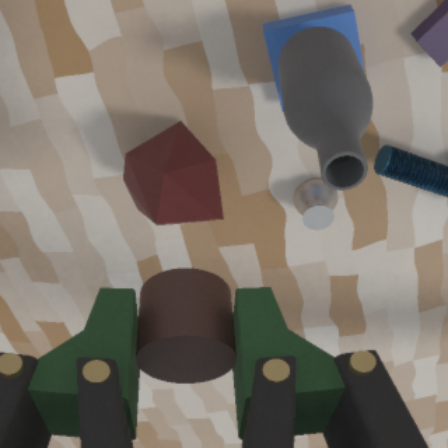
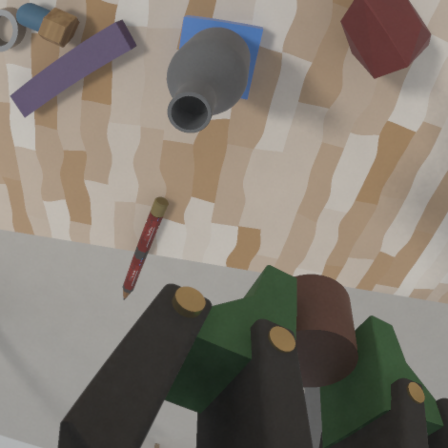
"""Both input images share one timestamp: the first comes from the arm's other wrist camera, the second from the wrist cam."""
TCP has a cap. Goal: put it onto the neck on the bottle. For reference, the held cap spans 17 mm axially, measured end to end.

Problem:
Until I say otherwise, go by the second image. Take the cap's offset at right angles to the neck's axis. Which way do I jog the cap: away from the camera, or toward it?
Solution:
toward

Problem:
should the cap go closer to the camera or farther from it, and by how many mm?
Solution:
closer to the camera, 21.3 mm

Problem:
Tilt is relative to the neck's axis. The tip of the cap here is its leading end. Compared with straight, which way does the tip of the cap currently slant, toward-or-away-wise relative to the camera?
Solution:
Away from the camera

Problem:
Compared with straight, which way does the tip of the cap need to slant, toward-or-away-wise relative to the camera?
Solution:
Toward the camera

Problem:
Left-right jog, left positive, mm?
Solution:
37.8 mm

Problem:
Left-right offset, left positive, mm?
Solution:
-37.8 mm

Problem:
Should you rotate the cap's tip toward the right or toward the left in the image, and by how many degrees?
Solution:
Toward the left, 5°
